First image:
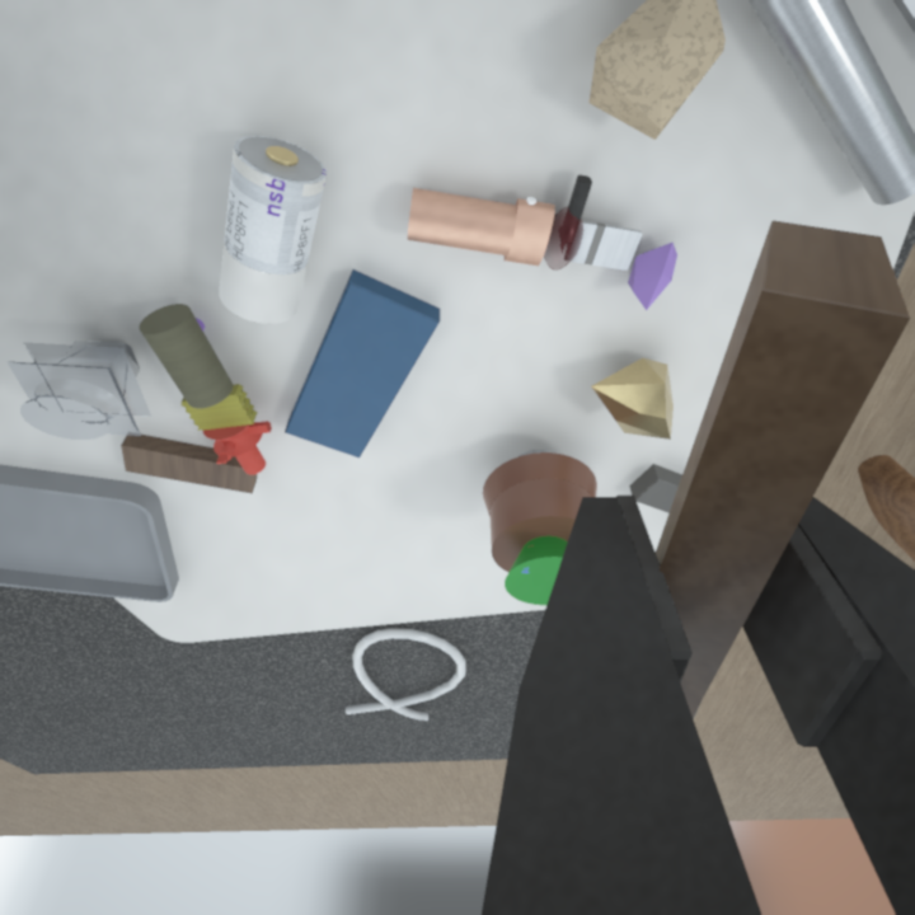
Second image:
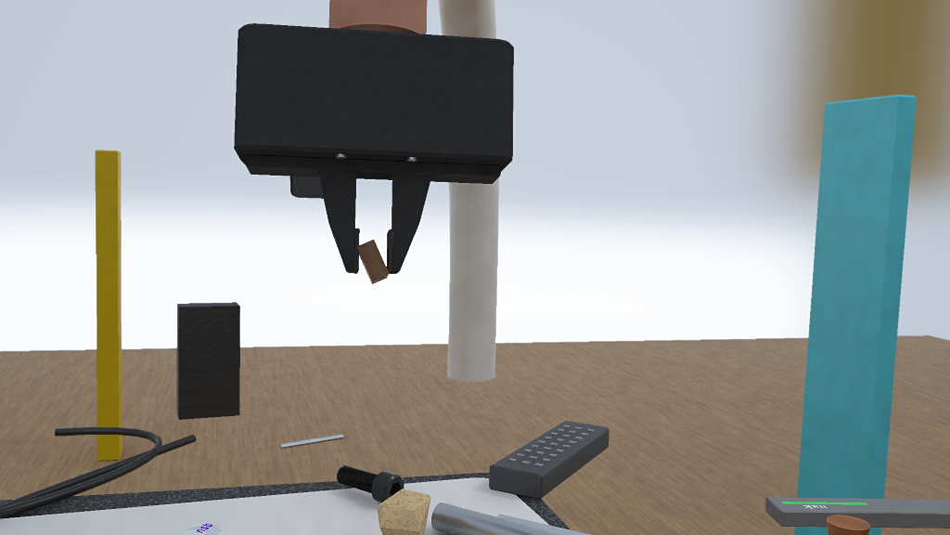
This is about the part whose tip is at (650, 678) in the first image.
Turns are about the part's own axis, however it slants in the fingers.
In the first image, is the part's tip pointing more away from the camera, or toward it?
away

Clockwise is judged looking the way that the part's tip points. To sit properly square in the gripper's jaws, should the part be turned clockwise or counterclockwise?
counterclockwise
